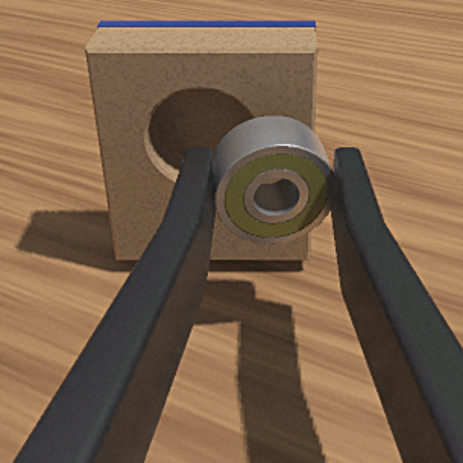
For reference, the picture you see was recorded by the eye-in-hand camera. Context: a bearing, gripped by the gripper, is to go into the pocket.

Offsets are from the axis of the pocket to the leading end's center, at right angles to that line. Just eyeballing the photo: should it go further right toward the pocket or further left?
It should go further left.
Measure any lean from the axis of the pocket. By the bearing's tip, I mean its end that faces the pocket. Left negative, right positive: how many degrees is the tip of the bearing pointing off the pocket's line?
-9°
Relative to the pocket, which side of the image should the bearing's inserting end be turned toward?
Right
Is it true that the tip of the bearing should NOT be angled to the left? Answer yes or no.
yes
